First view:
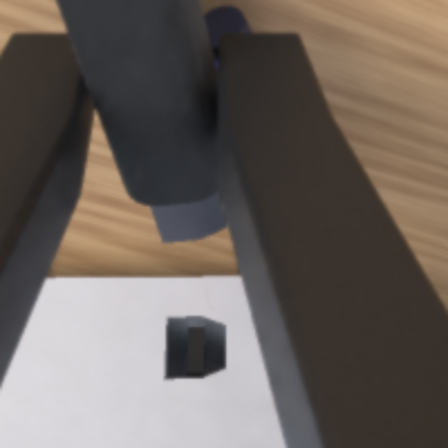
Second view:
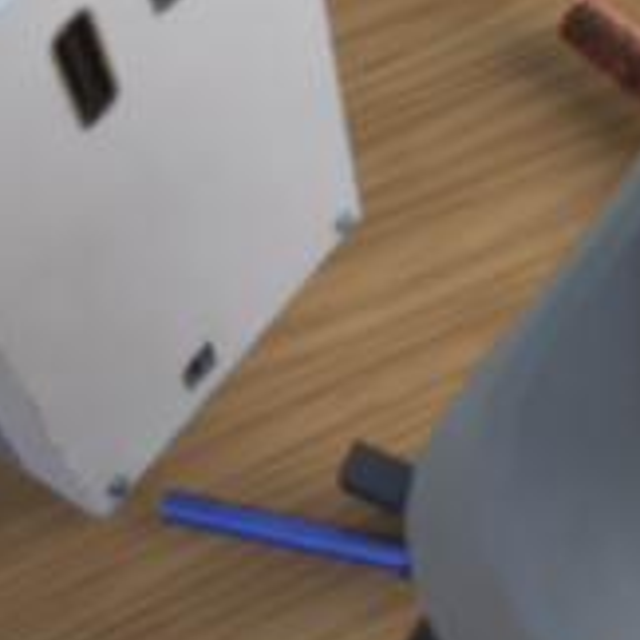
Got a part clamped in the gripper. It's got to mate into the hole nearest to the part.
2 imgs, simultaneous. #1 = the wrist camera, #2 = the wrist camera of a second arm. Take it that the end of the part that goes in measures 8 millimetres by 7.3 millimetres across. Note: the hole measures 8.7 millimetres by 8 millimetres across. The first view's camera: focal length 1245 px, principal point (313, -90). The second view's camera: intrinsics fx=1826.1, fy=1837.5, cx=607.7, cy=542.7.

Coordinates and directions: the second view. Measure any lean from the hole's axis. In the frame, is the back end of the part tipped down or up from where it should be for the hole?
up

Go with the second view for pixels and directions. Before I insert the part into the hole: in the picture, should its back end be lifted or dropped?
Dropped
